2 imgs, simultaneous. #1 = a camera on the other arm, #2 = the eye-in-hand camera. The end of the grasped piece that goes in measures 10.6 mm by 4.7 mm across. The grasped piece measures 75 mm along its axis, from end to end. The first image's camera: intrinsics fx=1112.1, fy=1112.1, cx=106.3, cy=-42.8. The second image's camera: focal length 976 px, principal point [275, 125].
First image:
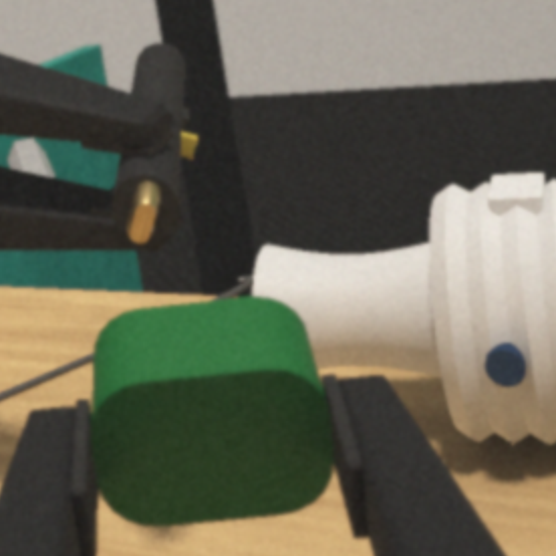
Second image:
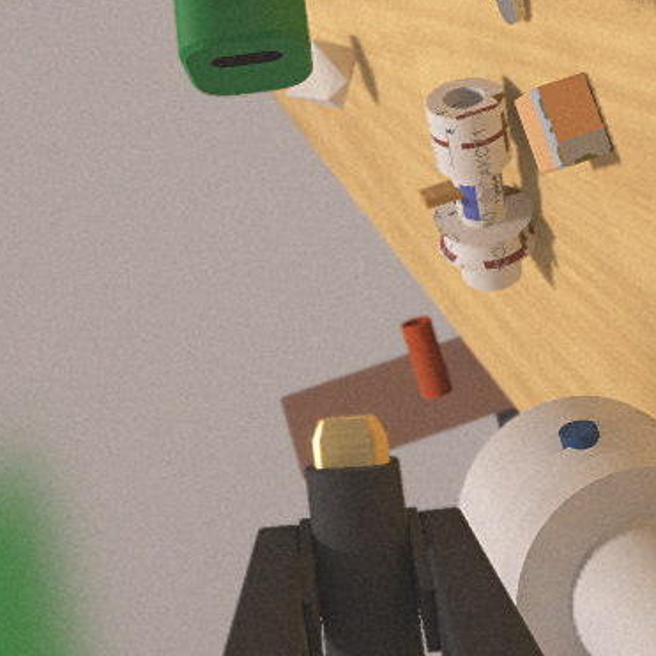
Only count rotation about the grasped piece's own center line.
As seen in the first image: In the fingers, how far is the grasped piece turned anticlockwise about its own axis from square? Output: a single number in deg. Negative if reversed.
-20
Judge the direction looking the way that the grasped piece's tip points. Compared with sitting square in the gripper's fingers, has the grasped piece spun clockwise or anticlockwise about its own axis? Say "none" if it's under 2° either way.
Anticlockwise
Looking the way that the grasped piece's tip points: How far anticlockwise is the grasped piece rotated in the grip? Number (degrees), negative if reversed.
20
